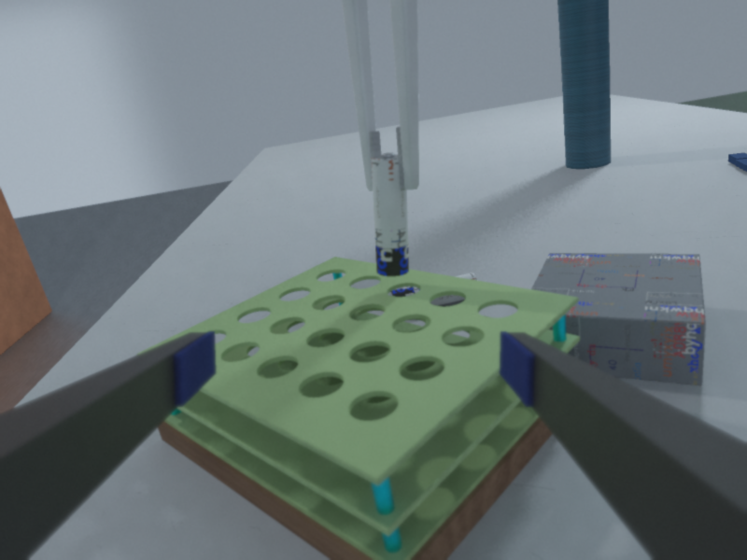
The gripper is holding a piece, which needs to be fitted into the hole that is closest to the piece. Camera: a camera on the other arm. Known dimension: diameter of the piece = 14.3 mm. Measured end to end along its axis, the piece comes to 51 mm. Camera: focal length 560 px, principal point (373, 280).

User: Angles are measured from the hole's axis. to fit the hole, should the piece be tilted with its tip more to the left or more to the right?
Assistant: right

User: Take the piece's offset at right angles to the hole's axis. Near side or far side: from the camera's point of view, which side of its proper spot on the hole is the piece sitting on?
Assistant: Far side

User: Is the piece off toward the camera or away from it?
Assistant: away

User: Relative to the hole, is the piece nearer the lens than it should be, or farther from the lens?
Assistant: Farther

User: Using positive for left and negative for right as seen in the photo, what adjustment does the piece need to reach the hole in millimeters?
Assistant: -3.5 mm
